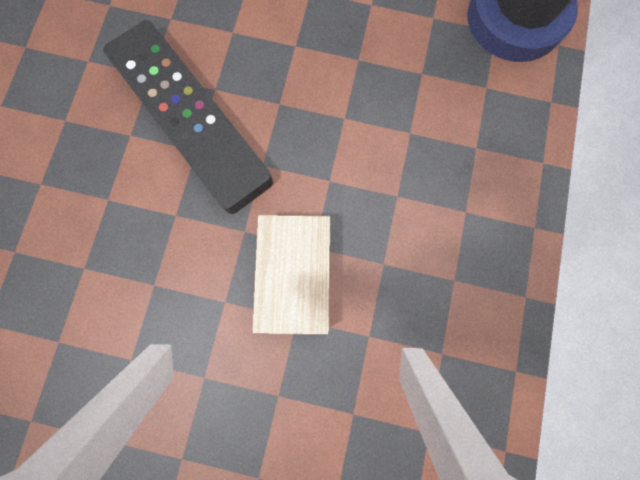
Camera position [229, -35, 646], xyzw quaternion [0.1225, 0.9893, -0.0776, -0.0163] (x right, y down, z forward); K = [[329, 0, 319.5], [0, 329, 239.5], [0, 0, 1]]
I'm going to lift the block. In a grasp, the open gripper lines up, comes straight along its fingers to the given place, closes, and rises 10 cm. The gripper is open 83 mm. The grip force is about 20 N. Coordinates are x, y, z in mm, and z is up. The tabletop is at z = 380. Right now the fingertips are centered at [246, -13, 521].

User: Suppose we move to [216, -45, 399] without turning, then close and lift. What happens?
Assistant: A finger hits the block on the way in.

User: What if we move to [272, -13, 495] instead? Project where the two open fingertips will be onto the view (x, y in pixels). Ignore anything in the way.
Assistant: [139, 364] and [328, 367]

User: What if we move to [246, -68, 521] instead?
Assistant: [146, 216] and [360, 220]

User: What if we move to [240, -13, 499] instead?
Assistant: [207, 347] and [400, 350]

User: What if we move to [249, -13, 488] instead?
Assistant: [195, 348] and [375, 351]
